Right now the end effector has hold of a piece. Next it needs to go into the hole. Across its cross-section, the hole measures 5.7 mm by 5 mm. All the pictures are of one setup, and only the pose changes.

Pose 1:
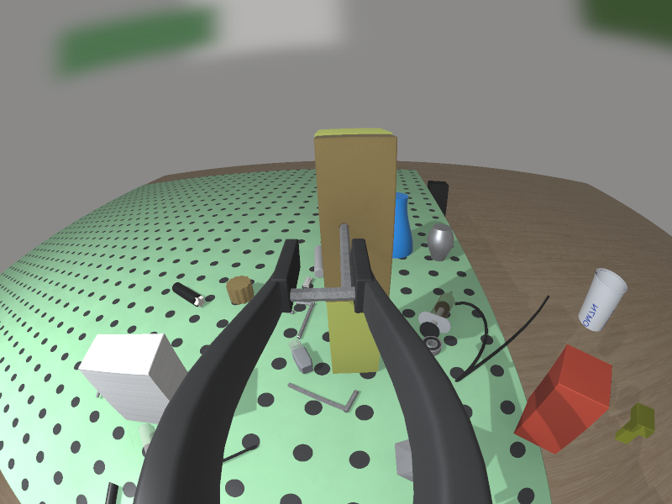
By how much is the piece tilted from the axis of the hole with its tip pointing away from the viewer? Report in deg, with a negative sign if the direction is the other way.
0
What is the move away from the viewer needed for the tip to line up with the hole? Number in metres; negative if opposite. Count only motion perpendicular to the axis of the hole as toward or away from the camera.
0.000
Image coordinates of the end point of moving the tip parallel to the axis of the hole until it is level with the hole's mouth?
[344, 226]
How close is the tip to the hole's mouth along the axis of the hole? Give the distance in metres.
0.000 m

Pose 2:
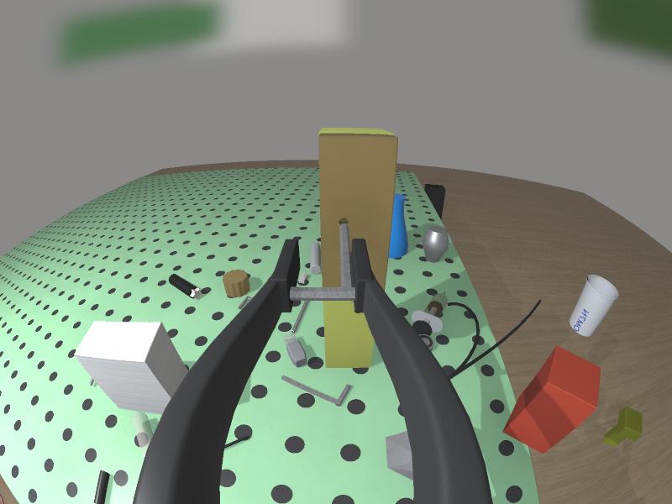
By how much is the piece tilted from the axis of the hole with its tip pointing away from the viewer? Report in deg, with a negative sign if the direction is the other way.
0
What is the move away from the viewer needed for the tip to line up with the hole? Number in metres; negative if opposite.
0.000
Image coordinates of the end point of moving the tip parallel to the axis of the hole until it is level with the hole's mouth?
[343, 222]
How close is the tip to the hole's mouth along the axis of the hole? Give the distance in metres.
0.007 m

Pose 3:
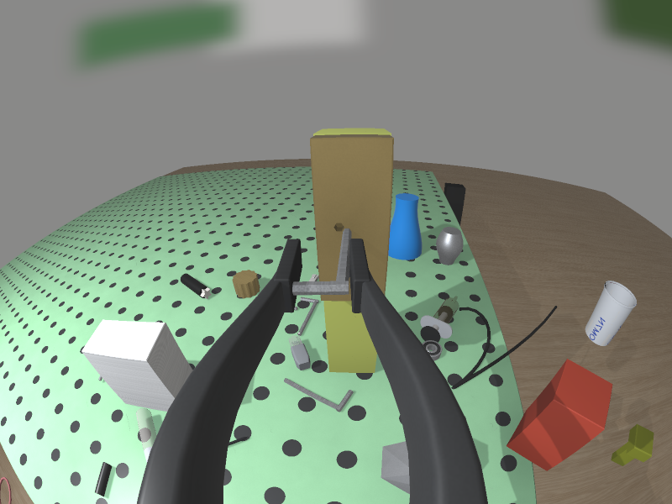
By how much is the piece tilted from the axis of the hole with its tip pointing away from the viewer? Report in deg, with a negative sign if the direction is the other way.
6
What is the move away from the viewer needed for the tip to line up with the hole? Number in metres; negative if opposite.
-0.002
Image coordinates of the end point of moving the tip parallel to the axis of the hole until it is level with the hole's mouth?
[347, 231]
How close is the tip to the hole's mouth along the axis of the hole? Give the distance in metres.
0.000 m

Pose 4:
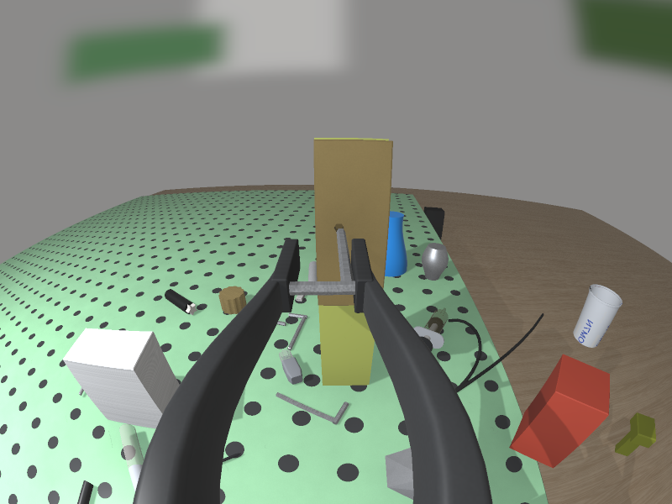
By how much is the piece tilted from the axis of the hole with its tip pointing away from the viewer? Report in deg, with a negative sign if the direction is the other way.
0
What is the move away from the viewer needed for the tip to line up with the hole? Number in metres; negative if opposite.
-0.001
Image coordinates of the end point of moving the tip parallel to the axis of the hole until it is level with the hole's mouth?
[340, 230]
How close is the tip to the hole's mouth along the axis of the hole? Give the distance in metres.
0.003 m

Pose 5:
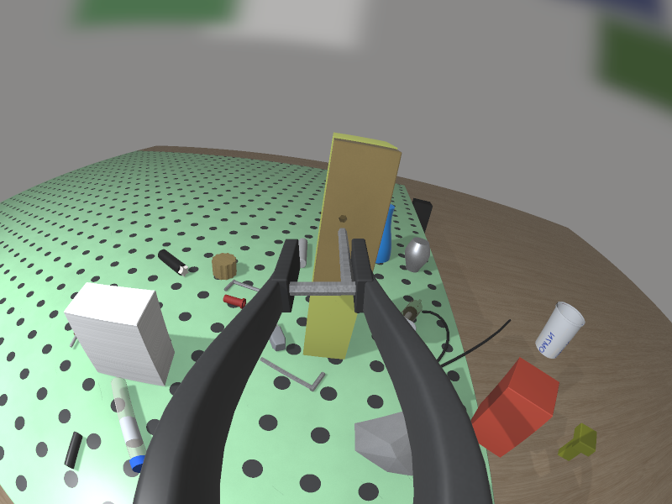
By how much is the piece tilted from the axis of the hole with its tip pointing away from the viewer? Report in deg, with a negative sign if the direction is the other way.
4
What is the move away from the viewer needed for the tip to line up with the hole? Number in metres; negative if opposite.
0.003
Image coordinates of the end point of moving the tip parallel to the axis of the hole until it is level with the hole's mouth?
[341, 214]
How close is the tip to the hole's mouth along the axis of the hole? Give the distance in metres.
0.026 m
